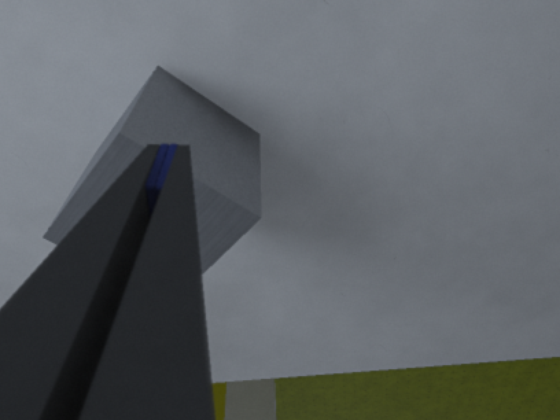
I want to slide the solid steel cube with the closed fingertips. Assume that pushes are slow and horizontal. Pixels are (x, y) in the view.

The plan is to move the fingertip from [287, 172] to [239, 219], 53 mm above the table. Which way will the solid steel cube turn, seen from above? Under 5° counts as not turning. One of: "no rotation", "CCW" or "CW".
CW
